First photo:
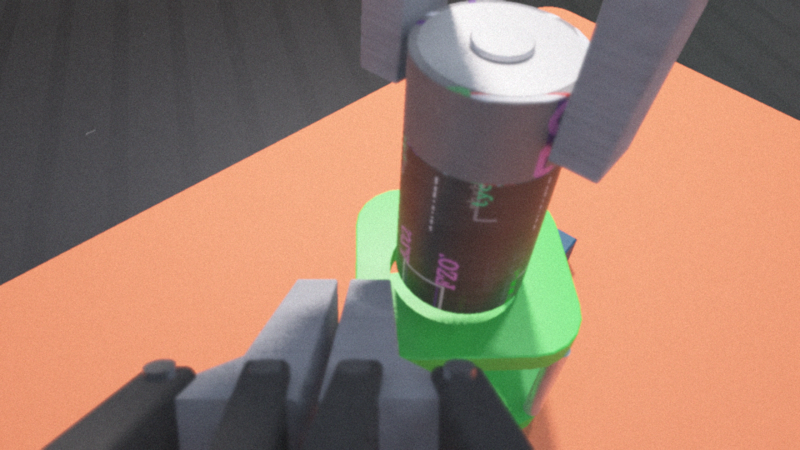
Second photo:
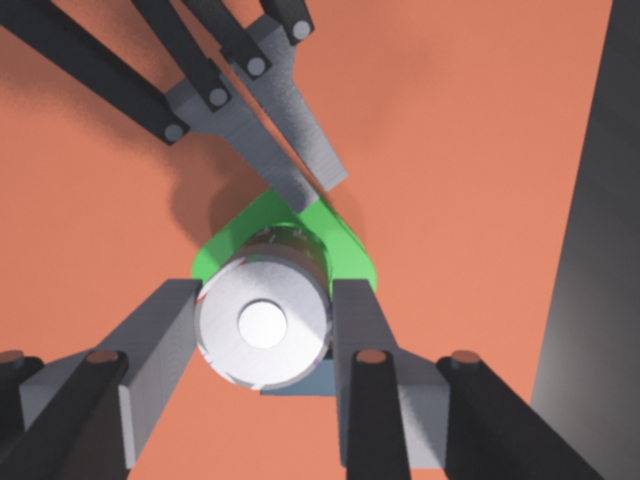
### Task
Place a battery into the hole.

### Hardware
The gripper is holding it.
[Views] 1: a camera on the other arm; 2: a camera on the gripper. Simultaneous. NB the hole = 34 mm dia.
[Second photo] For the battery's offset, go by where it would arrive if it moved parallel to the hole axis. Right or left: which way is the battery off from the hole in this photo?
It's off to the left.
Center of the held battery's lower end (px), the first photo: x=460, y=260
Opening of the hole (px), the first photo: x=454, y=268
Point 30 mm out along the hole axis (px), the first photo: x=470, y=186
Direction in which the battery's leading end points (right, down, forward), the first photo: [-0.04, 0.66, 0.75]
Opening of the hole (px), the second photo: x=285, y=269
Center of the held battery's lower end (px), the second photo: x=281, y=271
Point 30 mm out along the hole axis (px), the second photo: x=279, y=289
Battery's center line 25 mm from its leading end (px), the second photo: x=275, y=288
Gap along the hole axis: 5 mm
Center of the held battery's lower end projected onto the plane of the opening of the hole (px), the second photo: x=282, y=269
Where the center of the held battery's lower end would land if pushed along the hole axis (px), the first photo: x=457, y=271

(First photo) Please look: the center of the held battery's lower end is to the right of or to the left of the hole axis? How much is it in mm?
1 mm right

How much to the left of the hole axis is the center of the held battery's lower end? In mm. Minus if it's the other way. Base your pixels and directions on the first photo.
-1
